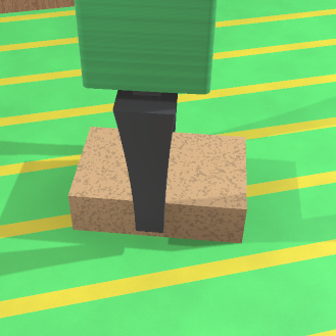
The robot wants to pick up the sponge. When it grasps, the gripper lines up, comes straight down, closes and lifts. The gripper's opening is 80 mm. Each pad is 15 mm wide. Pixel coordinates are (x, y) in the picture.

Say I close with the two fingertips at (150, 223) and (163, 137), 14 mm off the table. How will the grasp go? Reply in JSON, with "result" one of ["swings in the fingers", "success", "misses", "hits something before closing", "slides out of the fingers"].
{"result": "success"}
